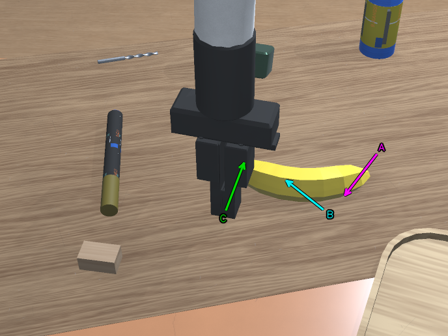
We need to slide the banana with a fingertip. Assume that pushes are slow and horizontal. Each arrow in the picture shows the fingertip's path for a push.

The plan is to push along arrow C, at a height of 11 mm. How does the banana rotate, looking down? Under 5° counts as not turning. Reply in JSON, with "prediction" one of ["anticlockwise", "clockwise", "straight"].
{"prediction": "clockwise"}
